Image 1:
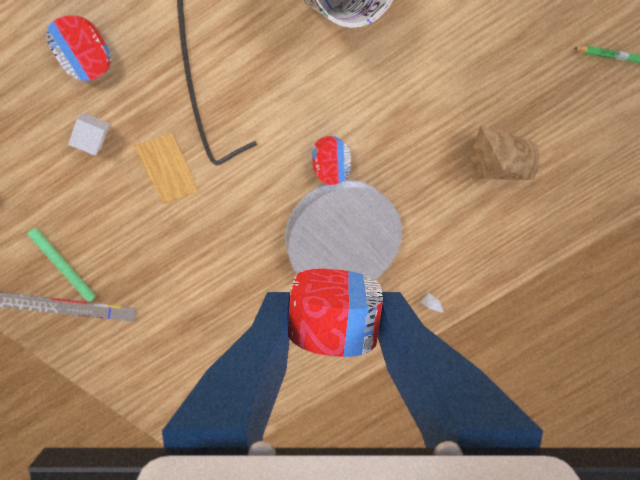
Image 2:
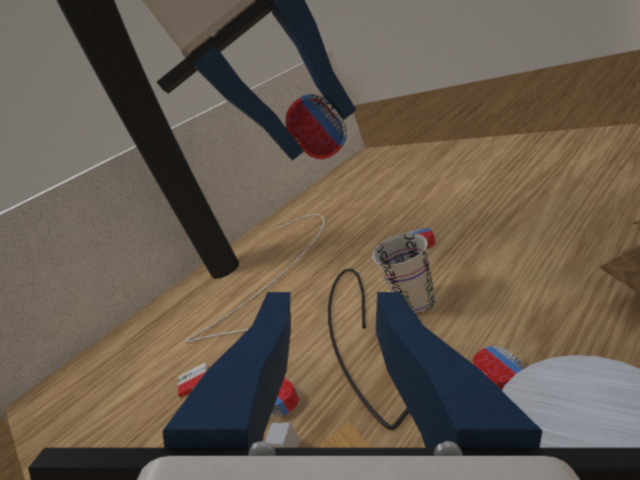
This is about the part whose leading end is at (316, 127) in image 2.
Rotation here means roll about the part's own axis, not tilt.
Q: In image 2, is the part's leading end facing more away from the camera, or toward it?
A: Toward
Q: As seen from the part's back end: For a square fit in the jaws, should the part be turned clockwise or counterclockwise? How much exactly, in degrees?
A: 4.3° counterclockwise
